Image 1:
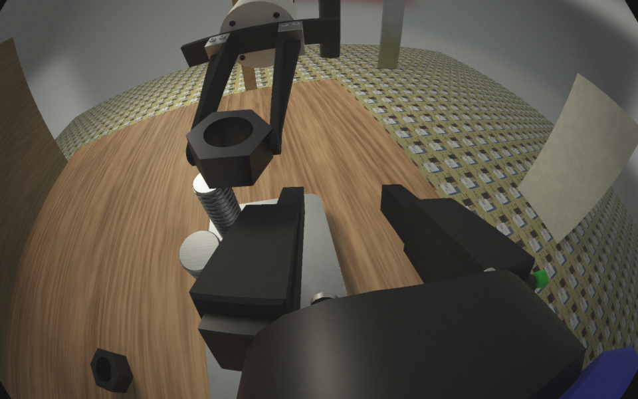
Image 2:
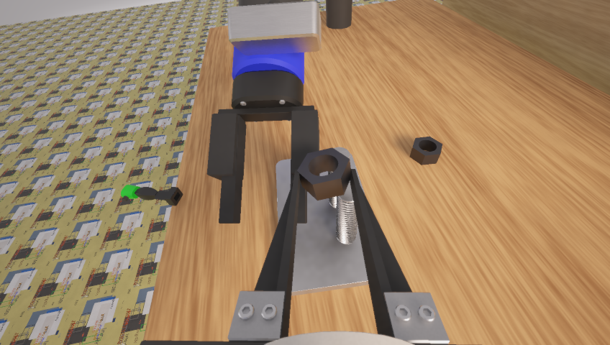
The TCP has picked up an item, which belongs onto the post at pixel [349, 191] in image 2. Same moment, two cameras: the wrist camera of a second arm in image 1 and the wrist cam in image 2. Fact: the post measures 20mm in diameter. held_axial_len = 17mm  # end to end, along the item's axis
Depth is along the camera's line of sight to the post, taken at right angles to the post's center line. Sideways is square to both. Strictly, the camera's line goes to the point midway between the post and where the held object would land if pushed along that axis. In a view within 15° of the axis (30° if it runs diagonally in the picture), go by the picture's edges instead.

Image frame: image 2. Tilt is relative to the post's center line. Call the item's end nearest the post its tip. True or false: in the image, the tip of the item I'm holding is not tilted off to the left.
True
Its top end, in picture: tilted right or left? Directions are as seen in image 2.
left
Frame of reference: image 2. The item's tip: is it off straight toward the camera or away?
Toward, by 3°.
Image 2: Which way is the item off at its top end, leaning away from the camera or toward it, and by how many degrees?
Away from the camera, 3°
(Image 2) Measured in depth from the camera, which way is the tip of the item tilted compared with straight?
Toward the camera
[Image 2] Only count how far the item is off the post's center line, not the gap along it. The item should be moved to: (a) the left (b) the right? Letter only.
b
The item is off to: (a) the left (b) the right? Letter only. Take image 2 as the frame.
a
